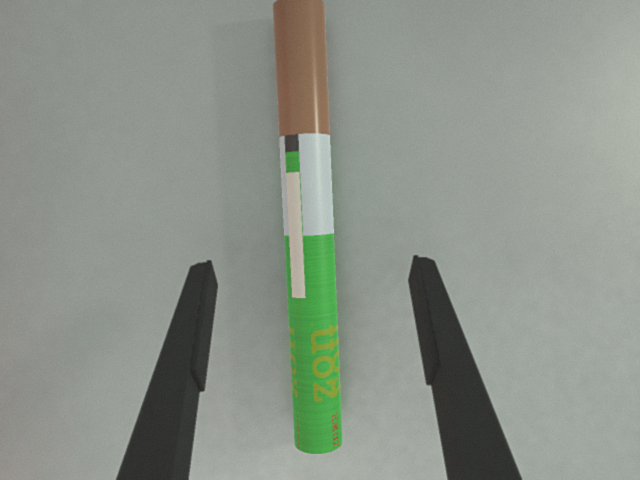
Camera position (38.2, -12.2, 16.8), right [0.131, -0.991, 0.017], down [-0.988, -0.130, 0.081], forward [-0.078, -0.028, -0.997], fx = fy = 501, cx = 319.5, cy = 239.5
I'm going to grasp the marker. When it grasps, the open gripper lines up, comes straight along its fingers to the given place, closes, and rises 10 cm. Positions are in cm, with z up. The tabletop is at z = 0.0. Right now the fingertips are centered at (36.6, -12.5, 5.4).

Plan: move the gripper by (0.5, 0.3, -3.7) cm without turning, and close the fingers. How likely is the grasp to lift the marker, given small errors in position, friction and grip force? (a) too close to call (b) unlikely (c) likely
a
